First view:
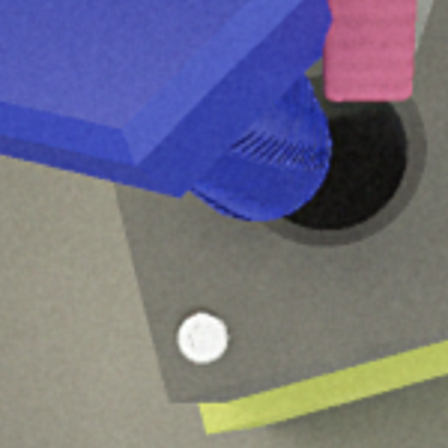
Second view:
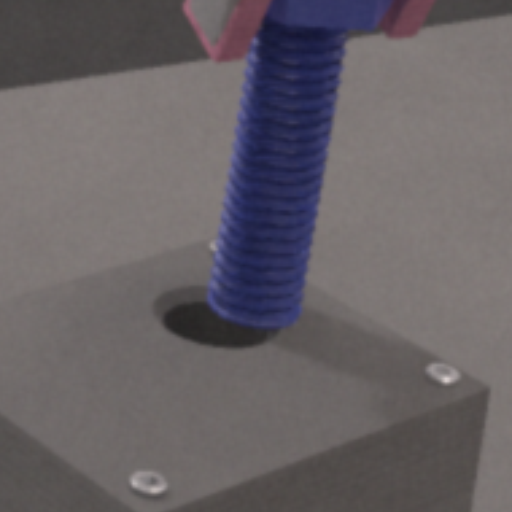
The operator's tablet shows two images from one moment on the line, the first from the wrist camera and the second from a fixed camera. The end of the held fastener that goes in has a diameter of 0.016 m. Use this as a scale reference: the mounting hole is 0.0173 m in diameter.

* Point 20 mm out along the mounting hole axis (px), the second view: (229, 207)
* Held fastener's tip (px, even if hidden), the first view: (259, 150)
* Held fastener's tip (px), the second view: (253, 308)
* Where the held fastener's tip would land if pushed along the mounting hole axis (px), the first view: (259, 151)
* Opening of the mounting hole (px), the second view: (215, 316)
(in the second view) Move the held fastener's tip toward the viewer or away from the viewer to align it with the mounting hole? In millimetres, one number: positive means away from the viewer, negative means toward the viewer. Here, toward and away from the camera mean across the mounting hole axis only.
-4.2
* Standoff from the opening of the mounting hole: 0.5 mm
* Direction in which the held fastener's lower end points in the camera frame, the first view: [-0.05, 0.04, 1.00]
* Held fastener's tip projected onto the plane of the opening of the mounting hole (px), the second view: (252, 310)
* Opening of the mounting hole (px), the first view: (327, 148)
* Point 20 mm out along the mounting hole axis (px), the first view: (314, 106)
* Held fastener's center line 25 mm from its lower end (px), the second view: (276, 172)
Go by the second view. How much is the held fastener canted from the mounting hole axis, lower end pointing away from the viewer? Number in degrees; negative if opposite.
-1
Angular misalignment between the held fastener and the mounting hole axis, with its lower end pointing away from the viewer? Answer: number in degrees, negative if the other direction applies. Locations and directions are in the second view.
-1
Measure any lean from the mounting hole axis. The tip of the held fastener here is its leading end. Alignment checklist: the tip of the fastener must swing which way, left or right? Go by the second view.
right
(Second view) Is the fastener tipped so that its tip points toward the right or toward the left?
Its tip points toward the left.
